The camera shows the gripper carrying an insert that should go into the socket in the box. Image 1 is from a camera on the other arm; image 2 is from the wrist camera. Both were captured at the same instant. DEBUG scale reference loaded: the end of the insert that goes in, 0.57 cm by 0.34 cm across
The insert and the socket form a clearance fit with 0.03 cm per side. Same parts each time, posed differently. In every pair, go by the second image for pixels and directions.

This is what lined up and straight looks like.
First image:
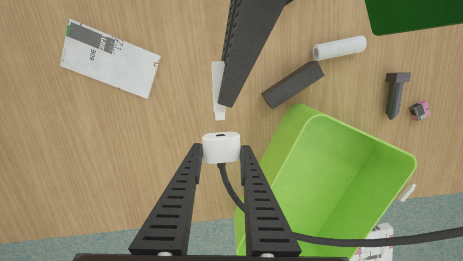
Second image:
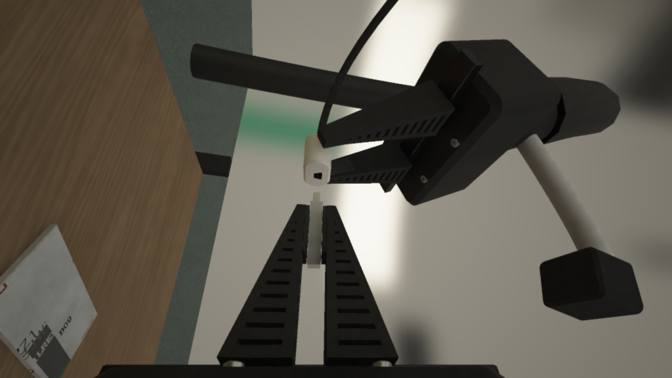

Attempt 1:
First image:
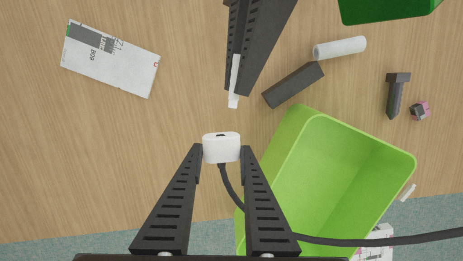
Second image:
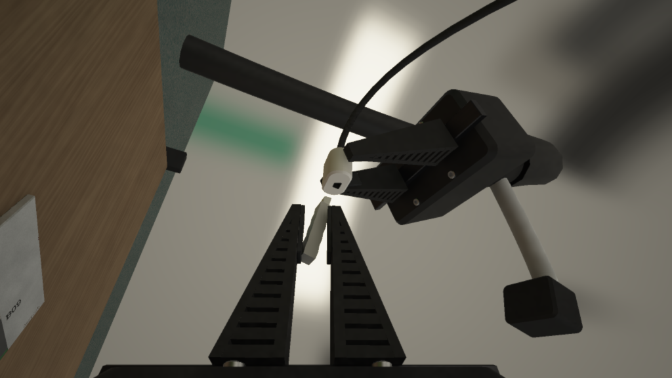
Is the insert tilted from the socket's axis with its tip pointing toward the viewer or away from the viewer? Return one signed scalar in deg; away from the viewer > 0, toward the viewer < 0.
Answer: 13
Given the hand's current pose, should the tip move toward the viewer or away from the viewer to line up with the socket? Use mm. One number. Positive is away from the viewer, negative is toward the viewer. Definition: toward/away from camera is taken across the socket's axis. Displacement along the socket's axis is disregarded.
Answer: 11

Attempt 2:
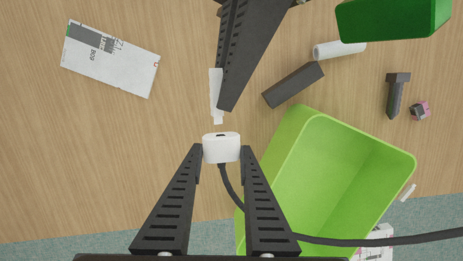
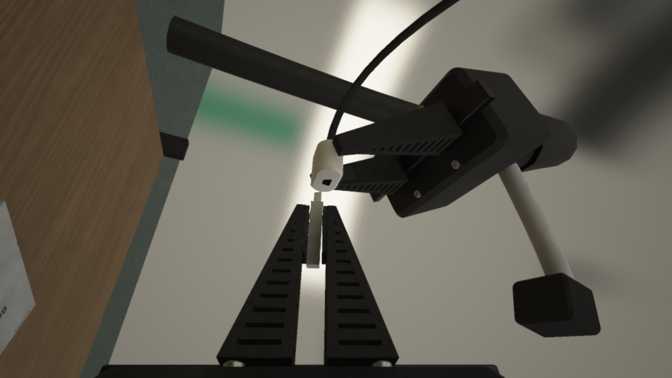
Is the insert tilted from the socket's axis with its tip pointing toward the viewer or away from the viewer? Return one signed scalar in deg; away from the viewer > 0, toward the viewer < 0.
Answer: 0
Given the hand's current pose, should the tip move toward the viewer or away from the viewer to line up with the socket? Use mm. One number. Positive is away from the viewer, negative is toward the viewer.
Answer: 0
